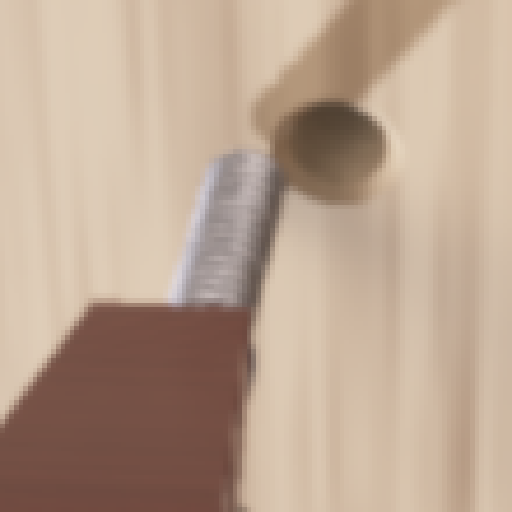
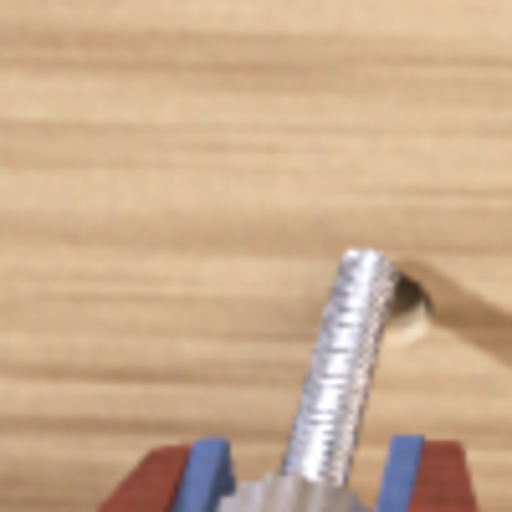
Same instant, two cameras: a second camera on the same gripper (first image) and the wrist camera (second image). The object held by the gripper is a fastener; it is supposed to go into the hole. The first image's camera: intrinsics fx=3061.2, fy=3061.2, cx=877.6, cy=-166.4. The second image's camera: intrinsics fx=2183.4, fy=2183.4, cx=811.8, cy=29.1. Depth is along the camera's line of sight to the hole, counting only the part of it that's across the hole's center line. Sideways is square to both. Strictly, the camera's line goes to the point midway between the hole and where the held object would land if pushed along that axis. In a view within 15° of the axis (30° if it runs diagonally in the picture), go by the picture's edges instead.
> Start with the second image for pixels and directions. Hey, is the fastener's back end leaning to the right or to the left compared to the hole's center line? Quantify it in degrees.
4° right

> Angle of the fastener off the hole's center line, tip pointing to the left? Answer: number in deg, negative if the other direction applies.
4

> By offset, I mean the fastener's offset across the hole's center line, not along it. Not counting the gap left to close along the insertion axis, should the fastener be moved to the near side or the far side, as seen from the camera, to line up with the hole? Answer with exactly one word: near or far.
far
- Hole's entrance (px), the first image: [336, 153]
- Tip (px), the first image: [247, 180]
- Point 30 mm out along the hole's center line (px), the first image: [263, 510]
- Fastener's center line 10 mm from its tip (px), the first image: [220, 280]
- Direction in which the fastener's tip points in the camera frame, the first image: [-0.03, -0.46, 0.89]
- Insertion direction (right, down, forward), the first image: [-0.02, -0.52, 0.85]
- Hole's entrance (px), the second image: [387, 308]
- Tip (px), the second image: [367, 271]
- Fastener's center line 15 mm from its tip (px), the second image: [338, 381]
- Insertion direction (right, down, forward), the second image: [0.04, -0.46, 0.89]
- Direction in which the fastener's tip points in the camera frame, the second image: [-0.03, -0.46, 0.89]
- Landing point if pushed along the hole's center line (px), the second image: [372, 258]
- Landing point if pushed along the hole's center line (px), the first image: [252, 159]
